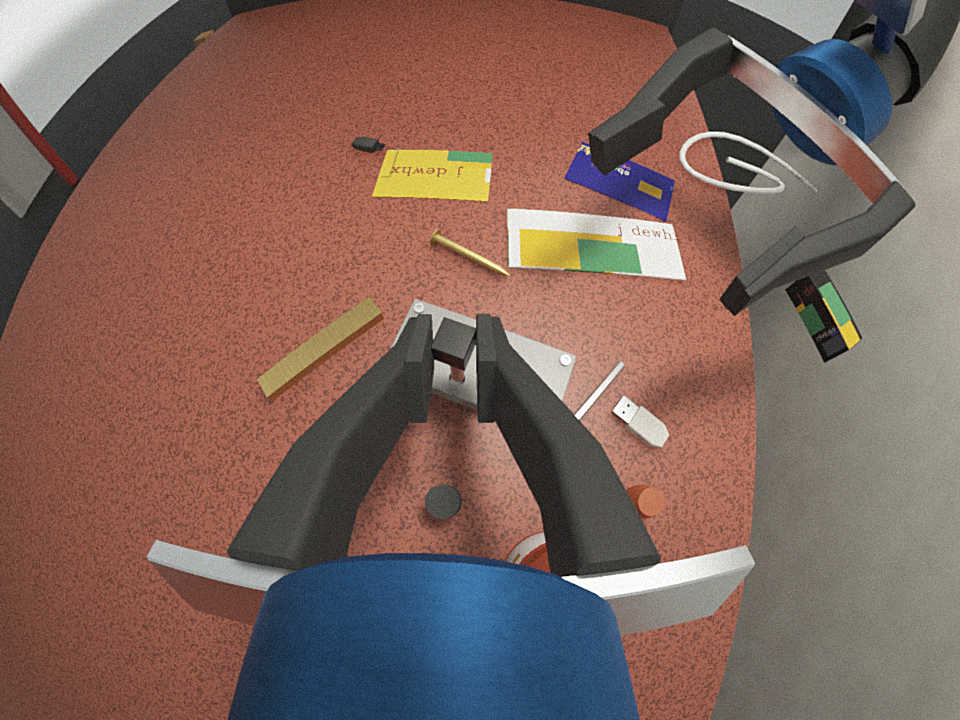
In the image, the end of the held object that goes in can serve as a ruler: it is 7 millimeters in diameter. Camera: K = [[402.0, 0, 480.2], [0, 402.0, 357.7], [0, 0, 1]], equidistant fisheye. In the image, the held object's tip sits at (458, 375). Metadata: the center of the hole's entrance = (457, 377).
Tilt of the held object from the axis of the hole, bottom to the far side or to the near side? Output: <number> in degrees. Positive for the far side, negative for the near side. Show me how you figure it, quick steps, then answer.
If it were straight, the held object would be seen about 18° from end-on
It's seen about 17° from end-on
Its top leans 18 - 17 = 1° to the near side, so its bottom points to the far side
Final answer: 1
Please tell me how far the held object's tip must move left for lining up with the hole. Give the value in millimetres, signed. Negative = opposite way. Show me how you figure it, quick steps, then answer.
Bottom at (458, 375), hole at (457, 377)
Gap along the axis ≈ 4.6 mm
Pushed straight in, it lands at (458, 378)
Its miss has a component of 1.3 px right
Scale that way ≈ 1.86 px/mm
Offset = 1.3 / 1.86 = 0.7 mm
Final answer: 0.7
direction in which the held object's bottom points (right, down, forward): [-0.02, 0.34, 0.94]
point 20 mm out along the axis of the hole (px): (455, 365)
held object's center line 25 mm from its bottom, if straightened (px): (456, 359)
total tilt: 0 degrees
